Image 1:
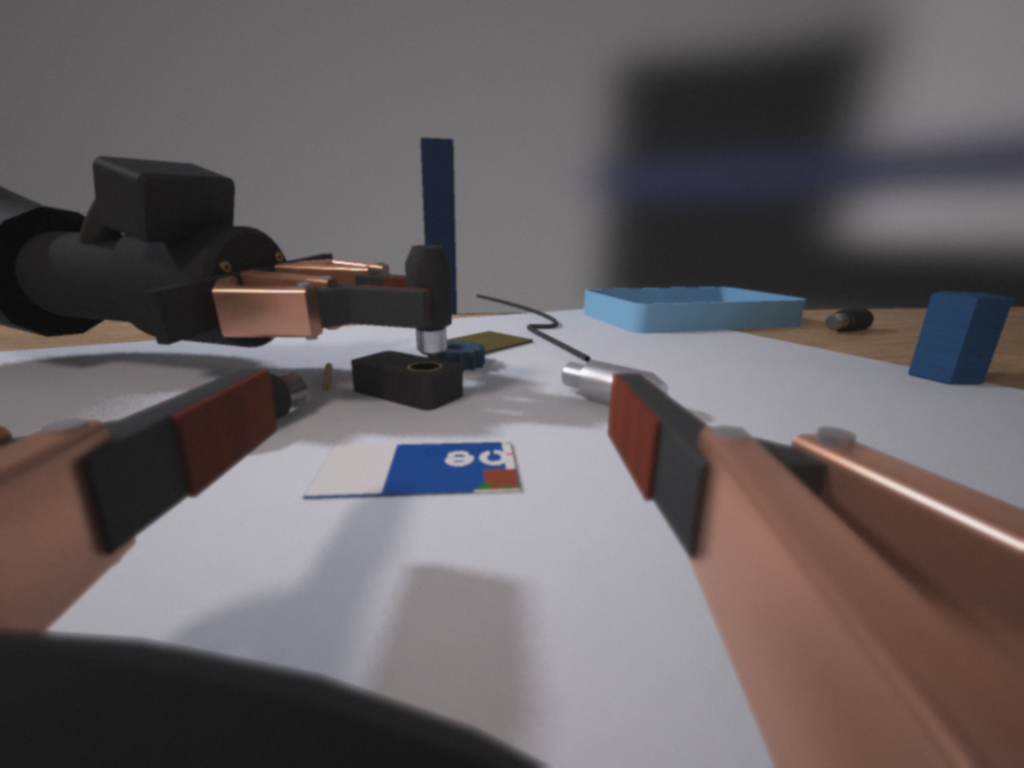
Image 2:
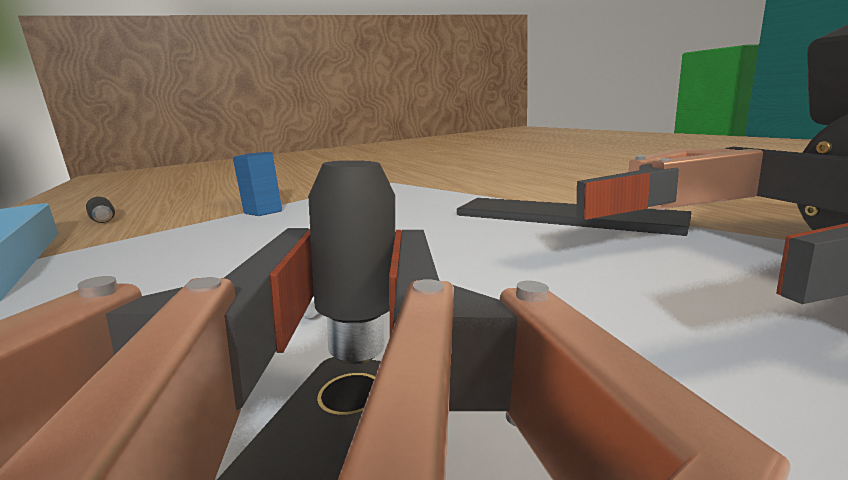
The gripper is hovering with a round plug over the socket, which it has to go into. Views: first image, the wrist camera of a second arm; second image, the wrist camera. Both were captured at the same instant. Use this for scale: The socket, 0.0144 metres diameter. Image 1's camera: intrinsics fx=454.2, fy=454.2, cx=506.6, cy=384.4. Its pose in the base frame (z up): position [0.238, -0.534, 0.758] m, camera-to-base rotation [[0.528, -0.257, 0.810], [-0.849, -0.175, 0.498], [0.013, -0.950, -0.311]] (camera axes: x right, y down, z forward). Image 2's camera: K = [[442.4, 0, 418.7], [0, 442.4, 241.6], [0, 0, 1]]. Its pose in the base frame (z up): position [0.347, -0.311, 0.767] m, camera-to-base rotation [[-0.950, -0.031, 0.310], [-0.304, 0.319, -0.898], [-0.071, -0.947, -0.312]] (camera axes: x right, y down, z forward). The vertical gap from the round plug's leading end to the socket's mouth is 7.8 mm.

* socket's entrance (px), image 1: (424, 366)
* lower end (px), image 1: (432, 352)
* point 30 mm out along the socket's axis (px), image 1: (421, 303)
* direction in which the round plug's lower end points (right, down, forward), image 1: [-0.02, 0.92, 0.40]
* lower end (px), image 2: (356, 353)
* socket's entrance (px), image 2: (350, 392)
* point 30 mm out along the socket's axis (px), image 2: (334, 280)
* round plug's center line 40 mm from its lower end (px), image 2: (352, 196)
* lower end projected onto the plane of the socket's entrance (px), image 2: (360, 380)
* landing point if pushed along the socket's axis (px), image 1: (432, 368)
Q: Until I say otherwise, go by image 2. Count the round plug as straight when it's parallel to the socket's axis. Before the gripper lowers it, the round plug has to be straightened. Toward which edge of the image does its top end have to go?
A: Left
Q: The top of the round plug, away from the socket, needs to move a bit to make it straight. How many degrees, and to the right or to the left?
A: 5° to the left
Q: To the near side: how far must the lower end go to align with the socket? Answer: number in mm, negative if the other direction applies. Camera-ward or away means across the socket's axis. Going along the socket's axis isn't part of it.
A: 4.3
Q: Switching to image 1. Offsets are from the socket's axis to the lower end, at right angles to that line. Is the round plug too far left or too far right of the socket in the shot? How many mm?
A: Right, 3.7 mm
